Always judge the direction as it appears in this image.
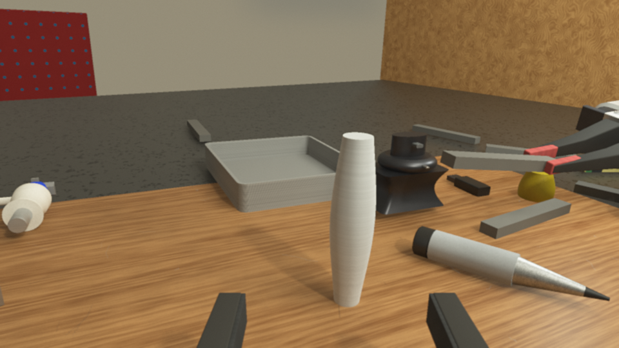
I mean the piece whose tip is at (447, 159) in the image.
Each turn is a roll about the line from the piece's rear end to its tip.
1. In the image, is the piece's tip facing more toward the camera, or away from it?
toward
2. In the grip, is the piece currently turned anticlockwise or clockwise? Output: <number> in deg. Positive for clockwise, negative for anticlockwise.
-6
